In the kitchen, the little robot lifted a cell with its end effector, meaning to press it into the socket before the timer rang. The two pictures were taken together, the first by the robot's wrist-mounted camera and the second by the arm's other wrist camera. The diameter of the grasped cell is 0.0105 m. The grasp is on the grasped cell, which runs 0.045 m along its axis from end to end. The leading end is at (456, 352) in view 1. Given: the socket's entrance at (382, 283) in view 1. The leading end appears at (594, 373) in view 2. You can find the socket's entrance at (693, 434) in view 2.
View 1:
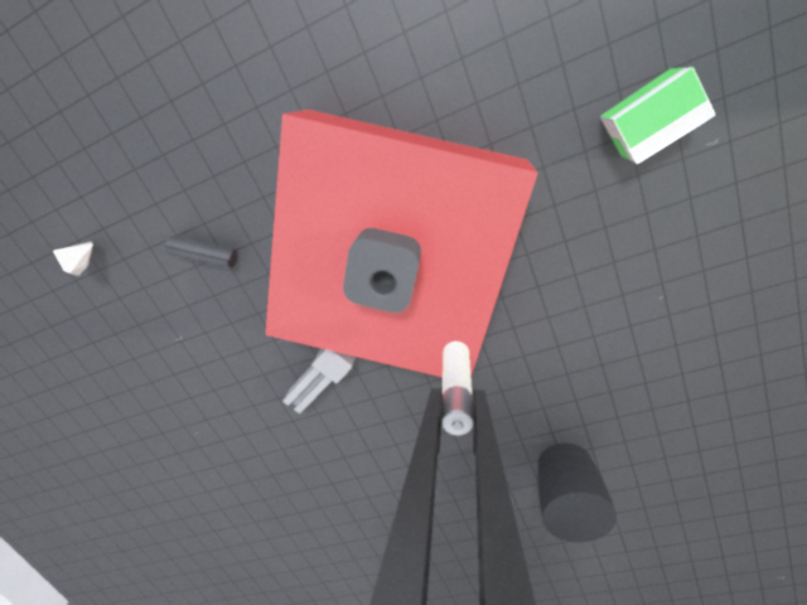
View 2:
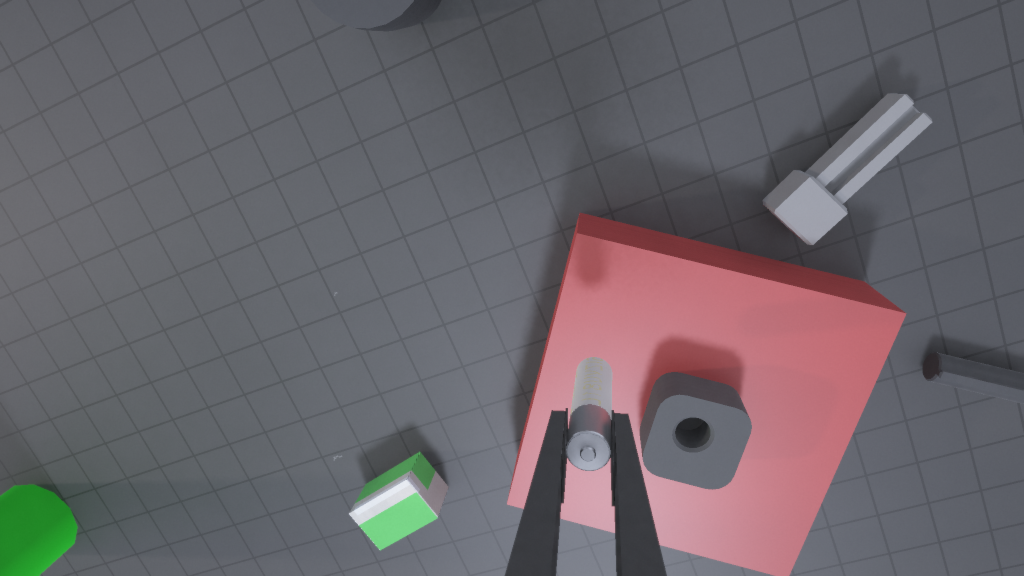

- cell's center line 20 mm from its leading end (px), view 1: (456, 380)
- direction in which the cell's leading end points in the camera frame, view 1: [0.09, -0.44, 0.89]
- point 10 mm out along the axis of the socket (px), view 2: (697, 451)
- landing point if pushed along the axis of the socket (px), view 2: (594, 357)
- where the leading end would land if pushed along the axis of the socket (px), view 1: (456, 338)

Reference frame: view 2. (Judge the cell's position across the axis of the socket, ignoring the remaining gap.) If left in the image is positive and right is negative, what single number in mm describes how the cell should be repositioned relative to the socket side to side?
-26.6 mm

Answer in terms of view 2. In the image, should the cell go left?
No

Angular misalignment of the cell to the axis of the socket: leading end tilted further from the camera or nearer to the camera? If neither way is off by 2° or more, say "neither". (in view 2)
neither

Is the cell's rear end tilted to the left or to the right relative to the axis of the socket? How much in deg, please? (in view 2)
1° left

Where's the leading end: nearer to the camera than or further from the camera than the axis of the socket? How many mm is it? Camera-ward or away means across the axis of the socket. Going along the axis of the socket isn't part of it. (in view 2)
30.4 mm nearer

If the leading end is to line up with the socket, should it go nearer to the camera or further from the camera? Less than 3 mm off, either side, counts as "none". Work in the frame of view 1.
nearer

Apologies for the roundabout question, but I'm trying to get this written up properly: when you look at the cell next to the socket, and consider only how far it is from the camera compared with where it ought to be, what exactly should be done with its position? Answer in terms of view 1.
Move it closer to the camera
